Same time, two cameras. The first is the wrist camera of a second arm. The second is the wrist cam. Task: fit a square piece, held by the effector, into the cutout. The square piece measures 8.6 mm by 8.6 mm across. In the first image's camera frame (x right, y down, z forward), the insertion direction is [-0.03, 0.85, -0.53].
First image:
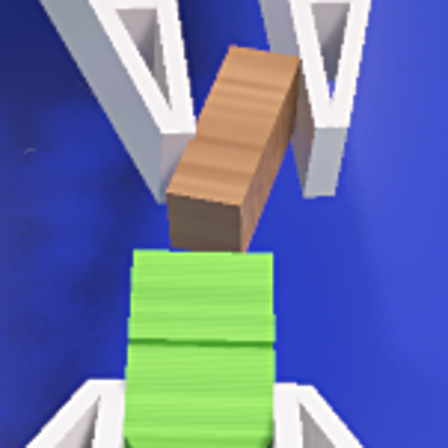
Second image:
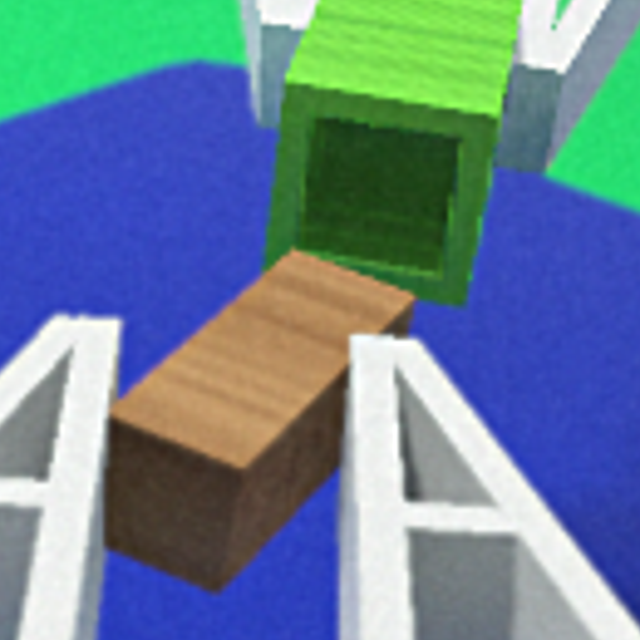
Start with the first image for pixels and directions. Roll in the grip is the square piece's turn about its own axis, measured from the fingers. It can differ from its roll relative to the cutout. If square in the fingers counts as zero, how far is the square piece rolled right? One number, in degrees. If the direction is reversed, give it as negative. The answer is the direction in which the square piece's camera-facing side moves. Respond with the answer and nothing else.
-7

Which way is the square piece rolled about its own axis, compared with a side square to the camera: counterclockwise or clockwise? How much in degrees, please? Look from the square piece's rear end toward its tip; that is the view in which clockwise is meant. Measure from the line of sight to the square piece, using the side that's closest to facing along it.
clockwise, 19°

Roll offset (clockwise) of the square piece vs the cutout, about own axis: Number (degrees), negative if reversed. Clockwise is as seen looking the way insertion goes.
4

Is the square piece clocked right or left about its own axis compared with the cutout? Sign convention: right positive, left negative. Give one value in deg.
-4

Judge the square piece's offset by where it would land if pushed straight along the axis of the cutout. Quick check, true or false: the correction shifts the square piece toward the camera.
True

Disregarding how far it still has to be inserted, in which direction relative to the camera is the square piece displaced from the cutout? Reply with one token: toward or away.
away

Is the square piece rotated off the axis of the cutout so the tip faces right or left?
left
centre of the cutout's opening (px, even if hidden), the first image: (202, 299)
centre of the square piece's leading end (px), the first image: (204, 227)
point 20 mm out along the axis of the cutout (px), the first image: (205, 164)
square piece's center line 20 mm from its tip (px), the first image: (254, 107)
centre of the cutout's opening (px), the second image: (376, 197)
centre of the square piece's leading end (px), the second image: (342, 332)
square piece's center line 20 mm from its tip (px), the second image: (201, 467)
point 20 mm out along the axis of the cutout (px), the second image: (335, 335)
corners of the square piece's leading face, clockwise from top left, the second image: (293, 249), (417, 296), (390, 413), (270, 366)
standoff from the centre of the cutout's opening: 13.5 mm
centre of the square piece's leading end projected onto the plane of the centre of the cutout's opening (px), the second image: (369, 240)
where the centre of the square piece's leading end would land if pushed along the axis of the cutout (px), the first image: (202, 319)

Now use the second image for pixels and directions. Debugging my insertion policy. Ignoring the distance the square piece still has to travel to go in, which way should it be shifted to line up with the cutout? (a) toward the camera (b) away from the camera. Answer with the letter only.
a

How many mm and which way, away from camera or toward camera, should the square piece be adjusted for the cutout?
3.2 mm toward the camera.
